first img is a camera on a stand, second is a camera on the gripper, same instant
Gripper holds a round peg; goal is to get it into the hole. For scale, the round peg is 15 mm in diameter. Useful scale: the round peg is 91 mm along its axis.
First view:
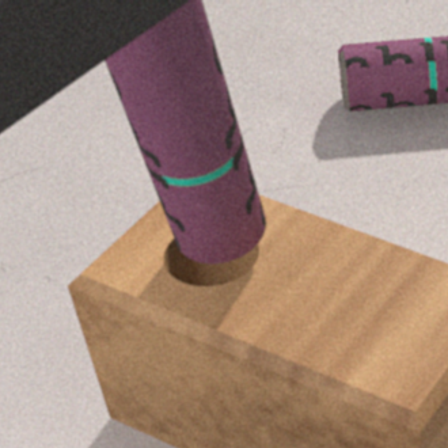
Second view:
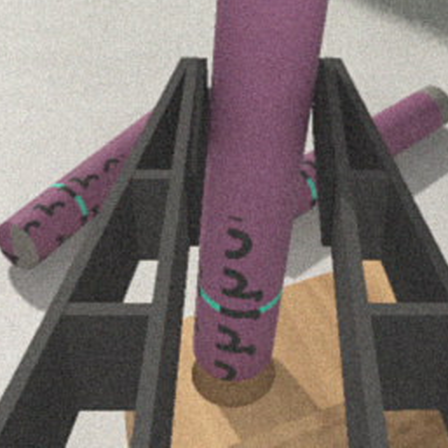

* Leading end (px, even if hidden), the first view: (222, 232)
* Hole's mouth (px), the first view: (211, 253)
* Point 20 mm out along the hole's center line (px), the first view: (191, 155)
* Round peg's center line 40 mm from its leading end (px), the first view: (157, 43)
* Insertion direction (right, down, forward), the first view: [0.00, 0.68, 0.73]
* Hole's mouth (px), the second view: (233, 371)
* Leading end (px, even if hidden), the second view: (232, 348)
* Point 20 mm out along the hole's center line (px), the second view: (232, 288)
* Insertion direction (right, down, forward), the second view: [-0.01, 0.90, 0.44]
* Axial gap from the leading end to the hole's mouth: 0.0030 m
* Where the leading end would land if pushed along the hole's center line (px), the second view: (232, 360)
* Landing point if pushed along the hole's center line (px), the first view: (224, 246)
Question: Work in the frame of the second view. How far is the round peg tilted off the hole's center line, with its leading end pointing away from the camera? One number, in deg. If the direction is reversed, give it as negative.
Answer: 8
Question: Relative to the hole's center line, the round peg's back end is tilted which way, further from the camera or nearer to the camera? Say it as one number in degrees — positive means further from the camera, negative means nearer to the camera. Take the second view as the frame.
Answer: -8
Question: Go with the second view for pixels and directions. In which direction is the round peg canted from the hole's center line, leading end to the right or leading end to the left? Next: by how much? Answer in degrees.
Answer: Left, 5°
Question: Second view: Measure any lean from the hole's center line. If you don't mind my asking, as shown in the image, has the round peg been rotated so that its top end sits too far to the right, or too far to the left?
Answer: Its top end sits 5° too far to the right.
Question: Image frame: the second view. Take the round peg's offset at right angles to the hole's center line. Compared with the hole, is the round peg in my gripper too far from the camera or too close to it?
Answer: It's too far from the camera.
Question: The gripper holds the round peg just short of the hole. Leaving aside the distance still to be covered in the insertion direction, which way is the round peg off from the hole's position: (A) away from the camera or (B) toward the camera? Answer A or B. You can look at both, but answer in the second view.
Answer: A
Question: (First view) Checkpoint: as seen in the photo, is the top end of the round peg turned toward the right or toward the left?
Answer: left
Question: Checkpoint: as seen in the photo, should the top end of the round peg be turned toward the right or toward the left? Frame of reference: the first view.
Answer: right
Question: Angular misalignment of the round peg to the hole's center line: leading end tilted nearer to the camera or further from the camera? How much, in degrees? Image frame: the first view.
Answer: Further, 8°
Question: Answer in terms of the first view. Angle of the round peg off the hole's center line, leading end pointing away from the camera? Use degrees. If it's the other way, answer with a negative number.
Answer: 8
